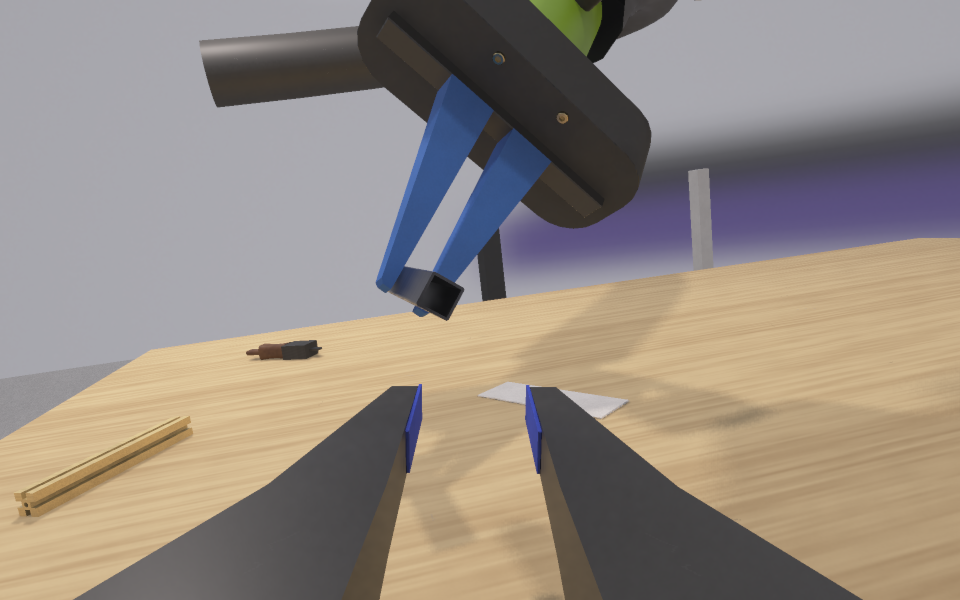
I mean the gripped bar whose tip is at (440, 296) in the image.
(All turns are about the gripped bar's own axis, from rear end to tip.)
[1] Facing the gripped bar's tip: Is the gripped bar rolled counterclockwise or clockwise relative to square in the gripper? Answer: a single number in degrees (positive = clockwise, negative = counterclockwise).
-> -7
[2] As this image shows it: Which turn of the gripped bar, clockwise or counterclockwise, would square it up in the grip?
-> Clockwise
